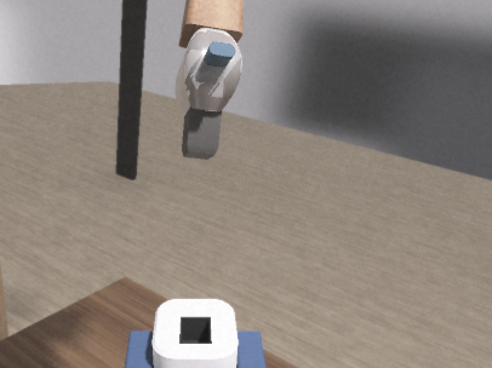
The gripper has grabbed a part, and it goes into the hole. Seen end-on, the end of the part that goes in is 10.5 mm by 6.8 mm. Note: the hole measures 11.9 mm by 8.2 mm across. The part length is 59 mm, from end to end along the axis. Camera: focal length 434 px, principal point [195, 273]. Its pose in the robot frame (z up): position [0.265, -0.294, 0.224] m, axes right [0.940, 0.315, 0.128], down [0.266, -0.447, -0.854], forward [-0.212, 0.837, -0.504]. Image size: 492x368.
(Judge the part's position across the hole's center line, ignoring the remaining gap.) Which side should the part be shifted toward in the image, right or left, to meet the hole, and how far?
Left, 0.6 mm

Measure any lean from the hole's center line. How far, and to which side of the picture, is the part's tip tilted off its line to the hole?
5.3° to the left

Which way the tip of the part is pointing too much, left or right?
It points too much to the left.

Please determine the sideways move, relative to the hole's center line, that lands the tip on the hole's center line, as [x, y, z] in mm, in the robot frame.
[-1.1, 1.3, -0.1]

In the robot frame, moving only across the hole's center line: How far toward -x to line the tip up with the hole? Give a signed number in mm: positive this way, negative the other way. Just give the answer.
1.1

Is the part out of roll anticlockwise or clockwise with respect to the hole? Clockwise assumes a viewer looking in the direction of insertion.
Anticlockwise

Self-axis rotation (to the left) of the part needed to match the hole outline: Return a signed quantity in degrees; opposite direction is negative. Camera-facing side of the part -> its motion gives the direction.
7.4

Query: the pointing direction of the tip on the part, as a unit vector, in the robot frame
[0.14, -0.35, -0.92]

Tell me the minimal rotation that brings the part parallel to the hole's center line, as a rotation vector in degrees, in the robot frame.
[23, 2, 3]

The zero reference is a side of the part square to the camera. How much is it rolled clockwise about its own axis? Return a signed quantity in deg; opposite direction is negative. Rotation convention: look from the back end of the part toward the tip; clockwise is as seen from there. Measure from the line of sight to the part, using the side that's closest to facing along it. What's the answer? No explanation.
-8.2

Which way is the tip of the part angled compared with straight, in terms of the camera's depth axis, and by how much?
Toward the camera, 22.6°

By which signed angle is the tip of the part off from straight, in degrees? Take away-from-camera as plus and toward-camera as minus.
-22.6°

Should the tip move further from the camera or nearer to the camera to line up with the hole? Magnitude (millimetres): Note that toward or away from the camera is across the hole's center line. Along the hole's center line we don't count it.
Further, 1.6 mm

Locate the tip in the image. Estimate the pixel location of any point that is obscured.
[198, 156]

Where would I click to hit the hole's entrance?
[195, 329]

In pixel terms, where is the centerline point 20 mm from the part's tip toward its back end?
[207, 63]

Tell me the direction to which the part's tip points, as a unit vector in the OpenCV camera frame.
[-0.09, 0.99, 0.14]

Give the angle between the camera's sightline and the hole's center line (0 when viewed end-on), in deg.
52.1°

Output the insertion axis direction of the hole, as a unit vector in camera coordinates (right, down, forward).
[0.00, 0.86, 0.51]

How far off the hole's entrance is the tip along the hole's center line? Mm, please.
50.5 mm

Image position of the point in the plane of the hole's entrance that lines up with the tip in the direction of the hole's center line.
[197, 332]
